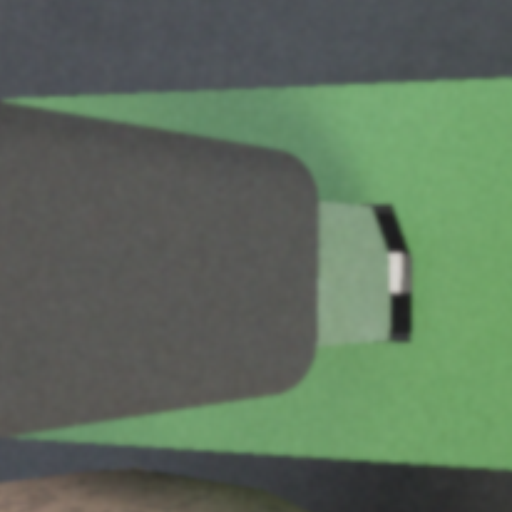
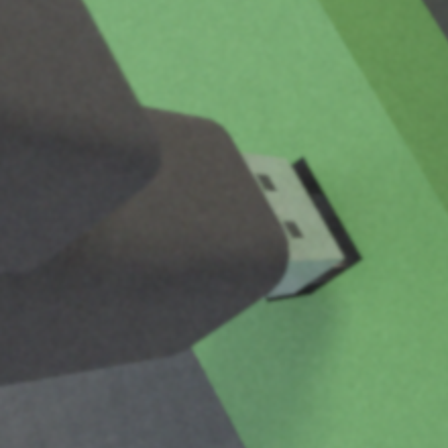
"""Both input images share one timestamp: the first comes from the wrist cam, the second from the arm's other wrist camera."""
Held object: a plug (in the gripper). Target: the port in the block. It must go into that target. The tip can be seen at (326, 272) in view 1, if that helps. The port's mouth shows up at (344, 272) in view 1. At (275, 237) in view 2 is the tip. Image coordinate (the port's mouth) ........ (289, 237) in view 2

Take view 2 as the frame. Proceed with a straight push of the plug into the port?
Yes. It's lined up and straight, so push it straight in.
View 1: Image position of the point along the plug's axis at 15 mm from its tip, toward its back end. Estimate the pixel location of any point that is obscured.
(183, 270)
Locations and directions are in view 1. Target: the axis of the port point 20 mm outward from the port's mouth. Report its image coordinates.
(150, 270)
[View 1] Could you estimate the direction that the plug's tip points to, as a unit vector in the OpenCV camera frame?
[0.37, 0.03, 0.93]
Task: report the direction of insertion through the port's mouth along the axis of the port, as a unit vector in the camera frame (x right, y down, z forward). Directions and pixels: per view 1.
[0.37, 0.03, 0.93]
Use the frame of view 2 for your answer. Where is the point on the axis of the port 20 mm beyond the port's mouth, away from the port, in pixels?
(132, 236)
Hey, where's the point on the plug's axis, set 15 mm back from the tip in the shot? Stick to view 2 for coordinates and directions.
(159, 236)
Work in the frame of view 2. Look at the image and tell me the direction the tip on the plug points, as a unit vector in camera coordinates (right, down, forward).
[0.36, 0.03, 0.93]
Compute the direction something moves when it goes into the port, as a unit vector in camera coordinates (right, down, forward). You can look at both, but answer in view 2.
[0.37, 0.03, 0.93]
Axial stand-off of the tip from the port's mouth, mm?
2 mm
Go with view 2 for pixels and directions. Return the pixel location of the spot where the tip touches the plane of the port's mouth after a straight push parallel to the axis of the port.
(289, 237)
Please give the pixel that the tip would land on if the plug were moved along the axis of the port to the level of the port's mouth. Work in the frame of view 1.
(344, 272)
